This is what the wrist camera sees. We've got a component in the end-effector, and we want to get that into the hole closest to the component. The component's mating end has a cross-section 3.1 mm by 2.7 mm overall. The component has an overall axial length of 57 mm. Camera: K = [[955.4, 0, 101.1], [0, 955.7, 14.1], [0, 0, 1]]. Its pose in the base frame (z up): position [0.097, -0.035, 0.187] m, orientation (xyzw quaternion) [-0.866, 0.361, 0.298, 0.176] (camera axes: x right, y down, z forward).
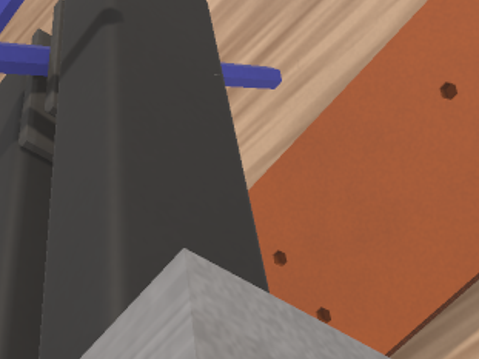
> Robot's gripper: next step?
It's lined up and straight, so slide it straight in.
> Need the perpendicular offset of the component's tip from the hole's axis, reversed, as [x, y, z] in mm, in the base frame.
[0.0, 0.0, 0.0]
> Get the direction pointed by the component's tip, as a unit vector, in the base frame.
[0.00, 0.00, -1.00]
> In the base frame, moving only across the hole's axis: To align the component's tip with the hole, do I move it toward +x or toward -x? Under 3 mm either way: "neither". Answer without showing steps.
neither
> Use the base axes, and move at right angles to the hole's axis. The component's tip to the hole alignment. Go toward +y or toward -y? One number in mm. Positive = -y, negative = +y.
0.0
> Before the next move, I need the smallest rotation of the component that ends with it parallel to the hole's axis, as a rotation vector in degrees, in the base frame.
[0, 0, 0]
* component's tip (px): (273, 78)
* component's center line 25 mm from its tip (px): (164, 69)
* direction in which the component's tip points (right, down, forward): [0.64, 0.09, 0.76]
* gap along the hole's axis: 65.0 mm
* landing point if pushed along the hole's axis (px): (448, 91)
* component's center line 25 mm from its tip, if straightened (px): (164, 69)
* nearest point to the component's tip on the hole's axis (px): (272, 77)
